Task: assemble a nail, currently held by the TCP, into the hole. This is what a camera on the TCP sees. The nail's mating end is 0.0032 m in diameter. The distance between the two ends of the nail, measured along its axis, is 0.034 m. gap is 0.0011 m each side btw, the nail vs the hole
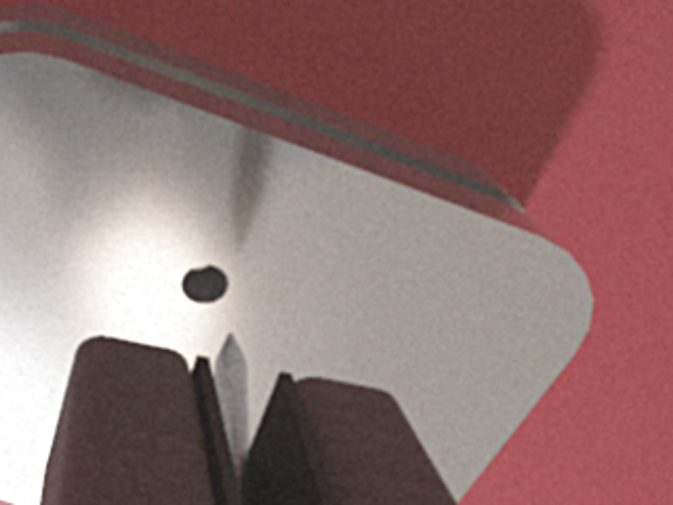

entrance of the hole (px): [204, 284]
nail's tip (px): [230, 333]
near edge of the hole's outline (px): [199, 264]
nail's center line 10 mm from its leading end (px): [231, 398]
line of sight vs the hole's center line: 36°
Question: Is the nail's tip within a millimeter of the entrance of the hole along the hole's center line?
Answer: no
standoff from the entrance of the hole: 5.4 mm
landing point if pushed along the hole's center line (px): [222, 303]
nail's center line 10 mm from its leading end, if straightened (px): [249, 400]
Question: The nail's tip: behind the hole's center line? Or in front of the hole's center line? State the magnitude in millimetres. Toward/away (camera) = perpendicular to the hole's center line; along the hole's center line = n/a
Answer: 3.0 mm behind
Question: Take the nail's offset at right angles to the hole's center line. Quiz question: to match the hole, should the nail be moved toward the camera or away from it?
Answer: Toward it
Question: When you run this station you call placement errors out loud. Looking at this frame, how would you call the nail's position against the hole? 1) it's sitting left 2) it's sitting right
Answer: 2
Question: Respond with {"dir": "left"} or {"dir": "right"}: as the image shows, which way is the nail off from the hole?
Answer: {"dir": "right"}
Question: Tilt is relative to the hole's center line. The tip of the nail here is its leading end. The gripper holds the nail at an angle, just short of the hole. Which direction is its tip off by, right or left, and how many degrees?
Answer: Right, 9 degrees
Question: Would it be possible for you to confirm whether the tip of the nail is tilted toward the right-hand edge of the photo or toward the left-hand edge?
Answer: It is tilted toward the right-hand edge.
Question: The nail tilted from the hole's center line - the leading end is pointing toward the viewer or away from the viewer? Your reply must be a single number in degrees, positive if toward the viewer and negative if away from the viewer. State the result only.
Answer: -3
